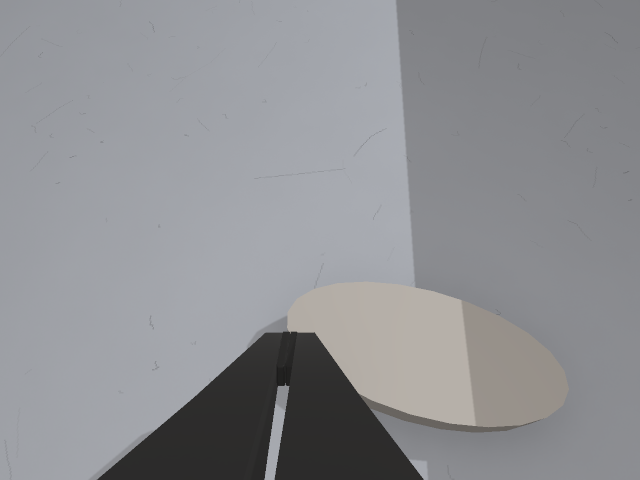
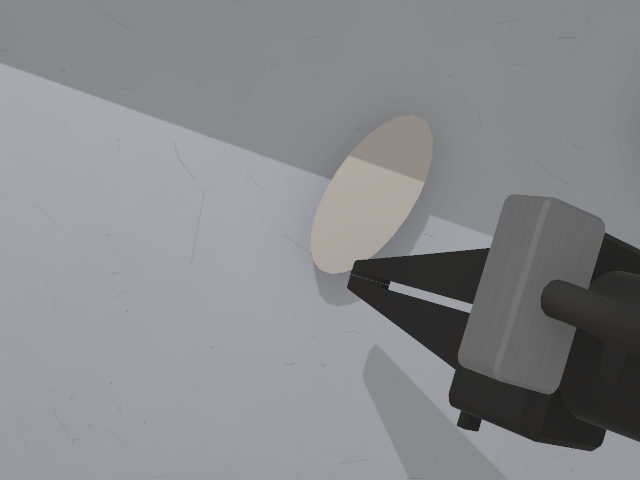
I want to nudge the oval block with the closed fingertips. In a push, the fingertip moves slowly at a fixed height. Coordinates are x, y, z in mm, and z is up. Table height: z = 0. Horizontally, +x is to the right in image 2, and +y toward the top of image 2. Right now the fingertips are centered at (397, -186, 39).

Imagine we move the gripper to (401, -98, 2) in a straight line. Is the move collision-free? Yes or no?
No
